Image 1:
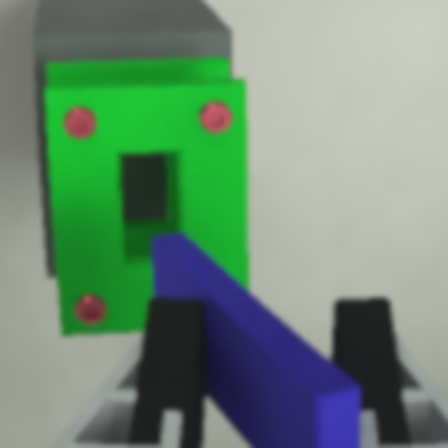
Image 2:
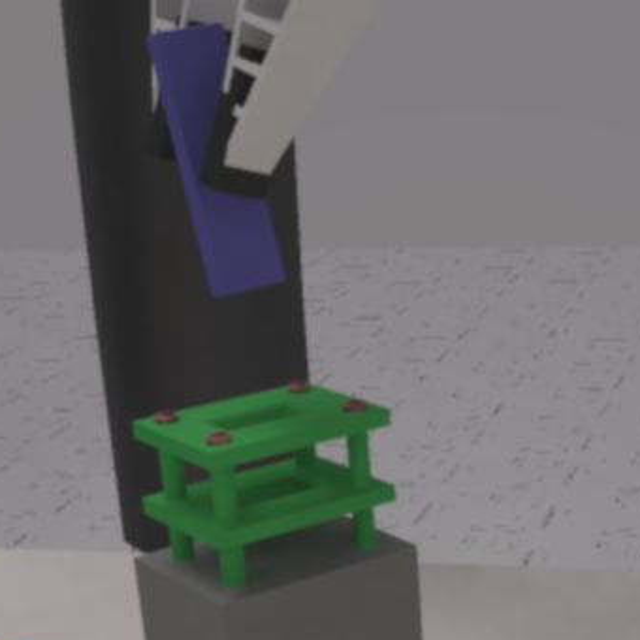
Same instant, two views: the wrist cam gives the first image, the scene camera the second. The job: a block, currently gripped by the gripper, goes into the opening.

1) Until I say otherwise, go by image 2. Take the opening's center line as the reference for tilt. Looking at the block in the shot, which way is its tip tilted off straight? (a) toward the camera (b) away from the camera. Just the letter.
a
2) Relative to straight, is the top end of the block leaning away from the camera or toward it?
It leans 9 degrees away from the camera.
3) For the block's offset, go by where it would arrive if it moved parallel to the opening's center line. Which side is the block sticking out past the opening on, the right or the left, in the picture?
right
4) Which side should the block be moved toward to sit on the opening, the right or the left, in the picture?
left
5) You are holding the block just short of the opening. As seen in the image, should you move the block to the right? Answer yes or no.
No
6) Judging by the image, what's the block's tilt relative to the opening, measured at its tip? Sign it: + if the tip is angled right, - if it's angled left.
9°
